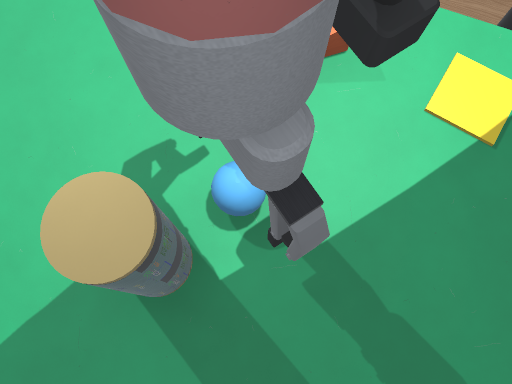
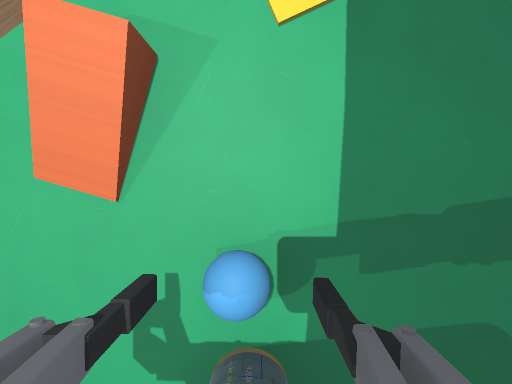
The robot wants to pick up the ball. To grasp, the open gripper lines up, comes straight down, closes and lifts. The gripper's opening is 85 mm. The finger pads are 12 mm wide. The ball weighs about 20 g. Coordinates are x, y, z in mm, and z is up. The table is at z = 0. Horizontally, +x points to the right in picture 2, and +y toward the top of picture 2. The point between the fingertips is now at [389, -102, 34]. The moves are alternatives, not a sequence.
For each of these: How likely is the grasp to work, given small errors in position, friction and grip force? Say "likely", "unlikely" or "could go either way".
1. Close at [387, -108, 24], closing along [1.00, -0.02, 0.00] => could go either way
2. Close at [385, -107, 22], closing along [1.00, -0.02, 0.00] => likely
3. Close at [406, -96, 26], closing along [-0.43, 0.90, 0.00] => unlikely
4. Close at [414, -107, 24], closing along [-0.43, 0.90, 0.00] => unlikely
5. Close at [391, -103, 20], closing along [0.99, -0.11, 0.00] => likely
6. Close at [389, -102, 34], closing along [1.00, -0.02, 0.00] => unlikely
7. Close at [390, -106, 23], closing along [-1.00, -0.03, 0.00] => likely
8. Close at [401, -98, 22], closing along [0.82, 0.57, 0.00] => likely
